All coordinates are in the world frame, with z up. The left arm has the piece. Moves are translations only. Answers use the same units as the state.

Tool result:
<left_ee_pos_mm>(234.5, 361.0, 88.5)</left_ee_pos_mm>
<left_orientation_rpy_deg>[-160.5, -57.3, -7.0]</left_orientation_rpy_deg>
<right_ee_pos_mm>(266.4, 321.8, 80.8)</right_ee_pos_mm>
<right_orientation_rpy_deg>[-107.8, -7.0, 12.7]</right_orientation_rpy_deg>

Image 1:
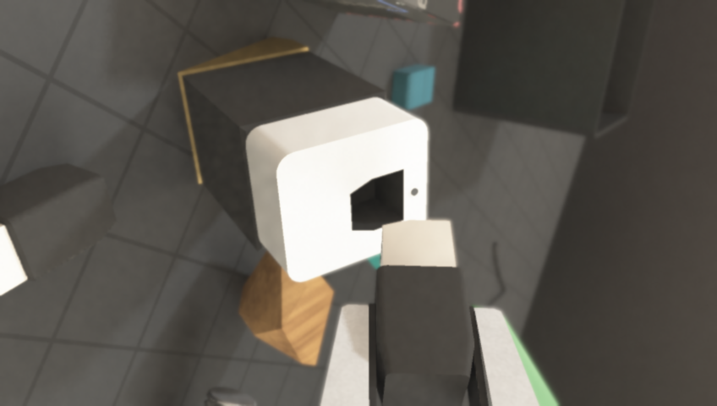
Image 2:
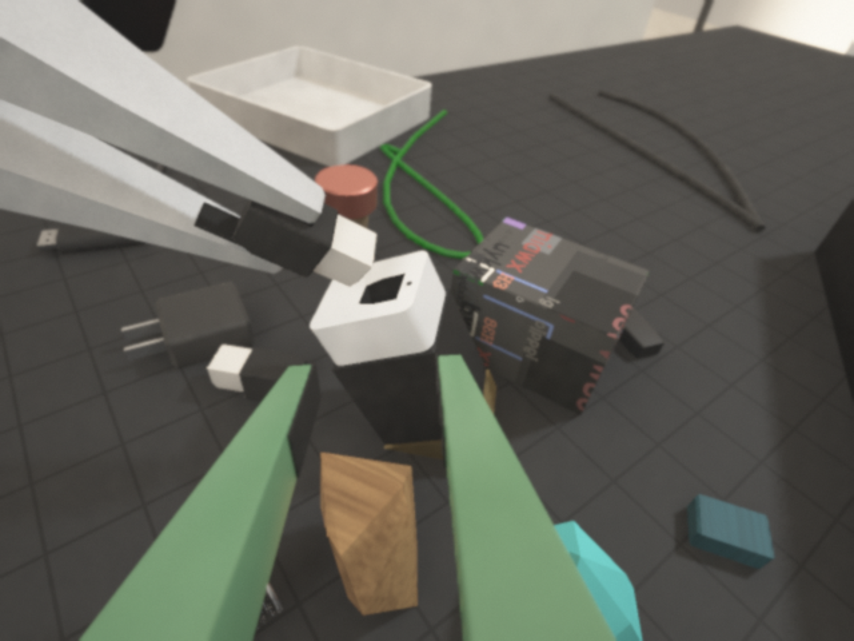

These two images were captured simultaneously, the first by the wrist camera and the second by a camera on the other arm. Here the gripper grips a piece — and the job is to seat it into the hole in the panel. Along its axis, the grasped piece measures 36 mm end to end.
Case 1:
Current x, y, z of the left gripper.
(234.5, 361.0, 88.5)
